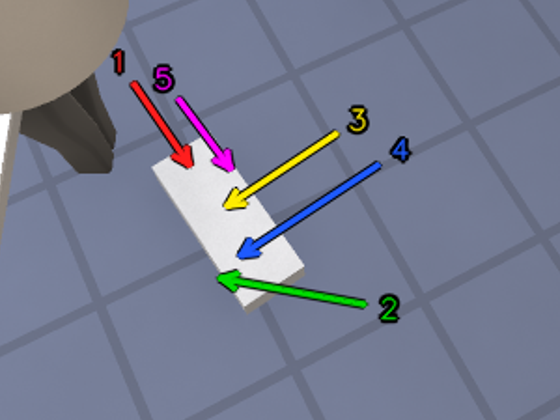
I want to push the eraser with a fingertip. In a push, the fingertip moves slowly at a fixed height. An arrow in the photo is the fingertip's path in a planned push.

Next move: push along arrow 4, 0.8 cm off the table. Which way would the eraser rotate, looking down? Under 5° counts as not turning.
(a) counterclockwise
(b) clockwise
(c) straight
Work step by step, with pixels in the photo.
The push goes from (377, 165) to (241, 255).
In the photo, it goes mostly left.
The center of mass is at (227, 221).
The push's line passes below the center of mass.
Pushing left, below the center of mass, turns it clockwise.
Answer: b
